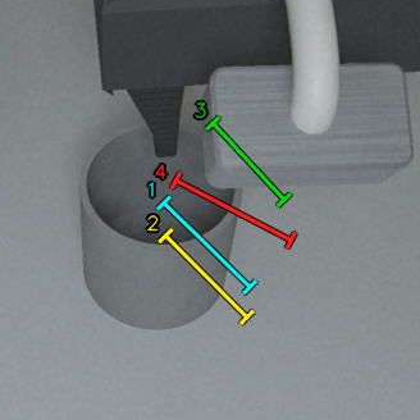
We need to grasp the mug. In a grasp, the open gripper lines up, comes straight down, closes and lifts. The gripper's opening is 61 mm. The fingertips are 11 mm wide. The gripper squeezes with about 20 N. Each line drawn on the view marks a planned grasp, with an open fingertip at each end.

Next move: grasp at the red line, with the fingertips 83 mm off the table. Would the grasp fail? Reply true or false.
true
